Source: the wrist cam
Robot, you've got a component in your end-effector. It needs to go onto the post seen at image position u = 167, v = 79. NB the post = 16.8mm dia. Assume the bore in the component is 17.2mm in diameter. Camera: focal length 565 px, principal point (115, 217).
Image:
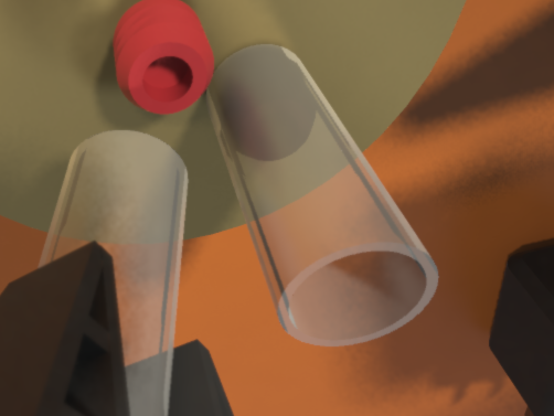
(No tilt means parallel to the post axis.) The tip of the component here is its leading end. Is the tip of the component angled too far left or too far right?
Too far right
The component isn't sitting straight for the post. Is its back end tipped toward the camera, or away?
Away
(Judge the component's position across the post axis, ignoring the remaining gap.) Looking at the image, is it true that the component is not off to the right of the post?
Yes
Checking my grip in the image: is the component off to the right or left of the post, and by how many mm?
Left, 9 mm
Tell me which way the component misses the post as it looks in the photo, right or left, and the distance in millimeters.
Left, 9 millimeters
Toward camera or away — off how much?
11 mm away from the camera.
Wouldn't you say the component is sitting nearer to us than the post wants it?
No
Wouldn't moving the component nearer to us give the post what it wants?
Yes
